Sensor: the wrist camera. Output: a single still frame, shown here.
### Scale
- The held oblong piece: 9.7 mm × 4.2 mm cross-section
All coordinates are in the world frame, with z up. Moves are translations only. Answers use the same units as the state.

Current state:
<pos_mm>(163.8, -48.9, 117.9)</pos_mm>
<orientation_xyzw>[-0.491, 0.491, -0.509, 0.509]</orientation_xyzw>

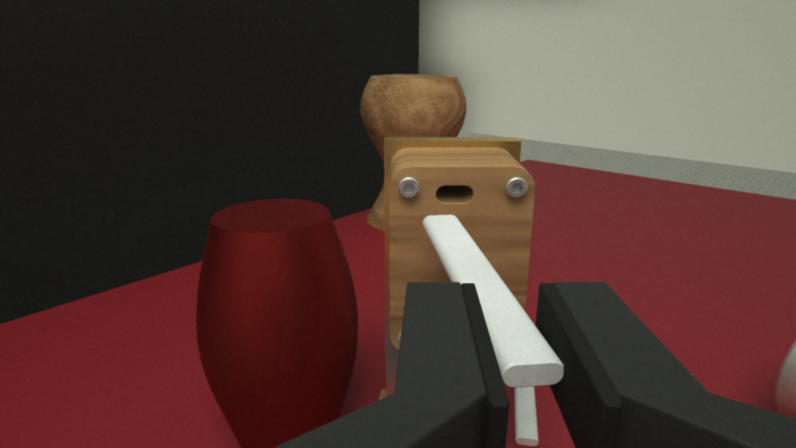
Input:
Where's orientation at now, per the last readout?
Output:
[-0.491, 0.491, -0.509, 0.509]

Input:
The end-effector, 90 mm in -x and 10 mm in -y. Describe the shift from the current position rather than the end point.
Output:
(-90.0, -10.0, 0.0)
